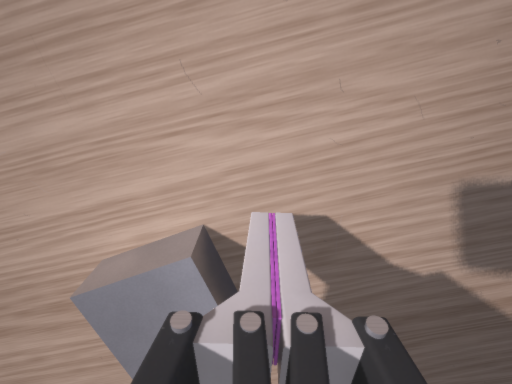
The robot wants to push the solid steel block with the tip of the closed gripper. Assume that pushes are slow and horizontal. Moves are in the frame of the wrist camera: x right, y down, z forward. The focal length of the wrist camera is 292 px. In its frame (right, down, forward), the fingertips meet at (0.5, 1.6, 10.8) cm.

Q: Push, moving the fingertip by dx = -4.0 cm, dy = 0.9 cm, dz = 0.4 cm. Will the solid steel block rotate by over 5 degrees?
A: Yes.

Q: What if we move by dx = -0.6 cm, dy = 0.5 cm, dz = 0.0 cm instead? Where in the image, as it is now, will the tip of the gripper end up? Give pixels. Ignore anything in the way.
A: (255, 248)

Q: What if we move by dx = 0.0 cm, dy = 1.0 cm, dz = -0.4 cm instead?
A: (271, 262)

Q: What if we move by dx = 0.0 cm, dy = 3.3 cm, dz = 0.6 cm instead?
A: (270, 318)

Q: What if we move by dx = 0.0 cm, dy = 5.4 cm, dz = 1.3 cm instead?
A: (269, 361)
